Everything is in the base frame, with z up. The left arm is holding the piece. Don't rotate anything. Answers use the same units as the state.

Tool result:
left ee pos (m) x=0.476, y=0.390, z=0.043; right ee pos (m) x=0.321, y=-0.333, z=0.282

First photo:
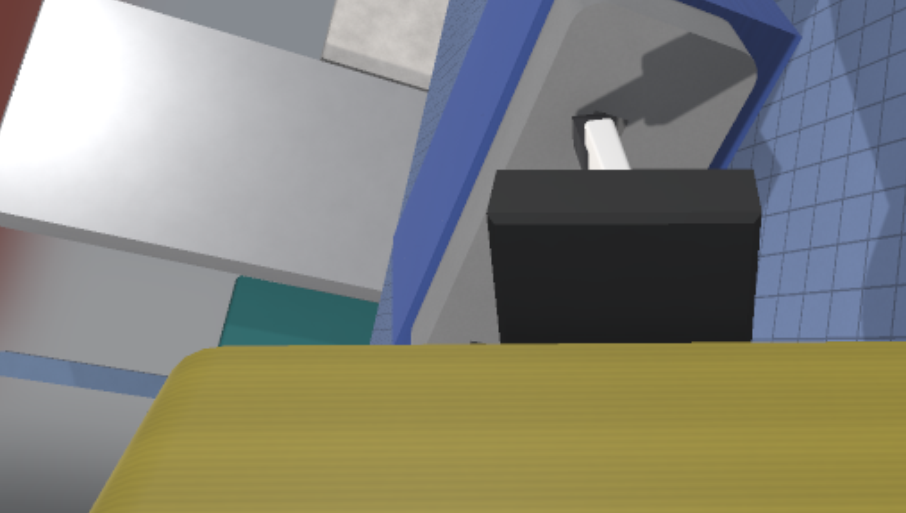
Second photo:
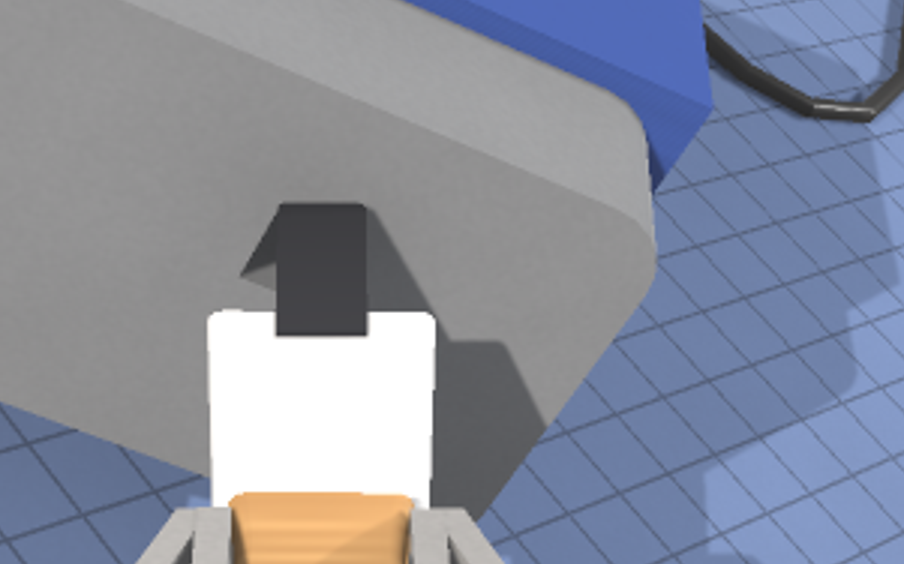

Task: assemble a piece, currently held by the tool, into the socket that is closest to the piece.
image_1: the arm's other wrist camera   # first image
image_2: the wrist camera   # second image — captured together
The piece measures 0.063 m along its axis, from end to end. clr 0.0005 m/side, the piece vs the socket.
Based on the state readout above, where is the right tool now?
x=0.321, y=-0.333, z=0.282

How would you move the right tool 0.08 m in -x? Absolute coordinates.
x=0.241, y=-0.333, z=0.282
